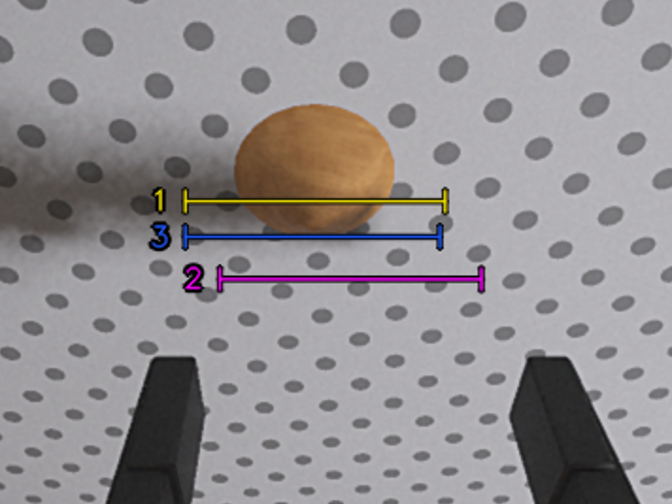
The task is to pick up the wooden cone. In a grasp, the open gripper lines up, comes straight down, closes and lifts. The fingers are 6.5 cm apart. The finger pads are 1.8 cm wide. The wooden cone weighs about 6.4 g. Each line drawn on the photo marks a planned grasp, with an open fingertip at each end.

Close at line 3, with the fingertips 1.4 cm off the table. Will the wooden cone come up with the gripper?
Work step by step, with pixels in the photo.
Open fingertips: [185, 236] and [439, 236]
Way in: clear.
The fingers overlap it by 0.7 cm from their tips.
They meet a corner or a slope.
That's too steep for friction to hold.
Answer: No.
